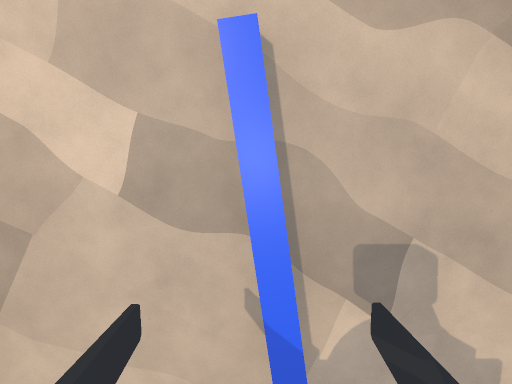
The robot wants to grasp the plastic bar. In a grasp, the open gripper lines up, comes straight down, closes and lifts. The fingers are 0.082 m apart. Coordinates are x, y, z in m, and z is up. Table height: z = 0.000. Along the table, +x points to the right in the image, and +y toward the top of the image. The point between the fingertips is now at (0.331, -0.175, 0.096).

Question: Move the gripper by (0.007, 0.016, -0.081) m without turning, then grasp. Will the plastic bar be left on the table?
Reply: No
